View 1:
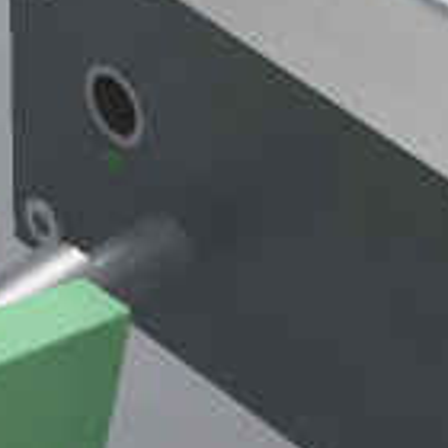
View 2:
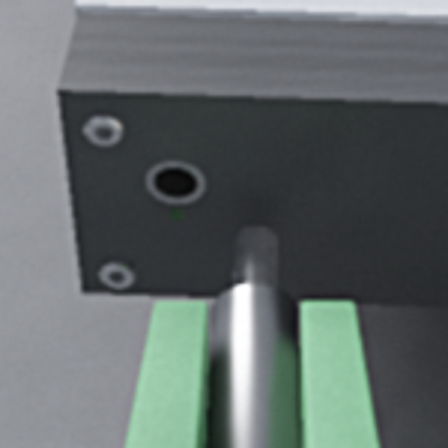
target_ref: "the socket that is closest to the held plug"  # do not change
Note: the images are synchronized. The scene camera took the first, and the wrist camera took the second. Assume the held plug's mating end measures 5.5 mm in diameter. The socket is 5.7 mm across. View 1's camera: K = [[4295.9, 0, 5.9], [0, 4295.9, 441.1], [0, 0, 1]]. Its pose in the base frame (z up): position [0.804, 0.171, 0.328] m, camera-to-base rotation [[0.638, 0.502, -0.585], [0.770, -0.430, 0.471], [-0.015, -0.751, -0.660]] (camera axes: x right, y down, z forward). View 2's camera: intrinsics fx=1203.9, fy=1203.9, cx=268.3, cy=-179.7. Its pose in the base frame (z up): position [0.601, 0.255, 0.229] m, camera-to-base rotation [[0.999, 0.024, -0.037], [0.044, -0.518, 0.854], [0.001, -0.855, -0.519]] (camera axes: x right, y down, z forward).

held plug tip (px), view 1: (176, 235)
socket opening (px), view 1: (114, 105)
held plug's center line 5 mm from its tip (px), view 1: (132, 263)
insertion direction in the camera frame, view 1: [0.77, -0.43, 0.47]
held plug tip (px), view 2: (256, 234)
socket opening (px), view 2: (175, 182)
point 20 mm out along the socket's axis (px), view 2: (156, 320)
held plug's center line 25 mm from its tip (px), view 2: (254, 426)
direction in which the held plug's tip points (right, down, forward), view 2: [0.00, -0.56, 0.83]
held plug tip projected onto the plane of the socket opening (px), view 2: (257, 221)
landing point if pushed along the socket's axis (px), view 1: (194, 225)

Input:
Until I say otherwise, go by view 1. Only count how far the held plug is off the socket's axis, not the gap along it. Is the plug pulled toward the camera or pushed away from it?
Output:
pulled
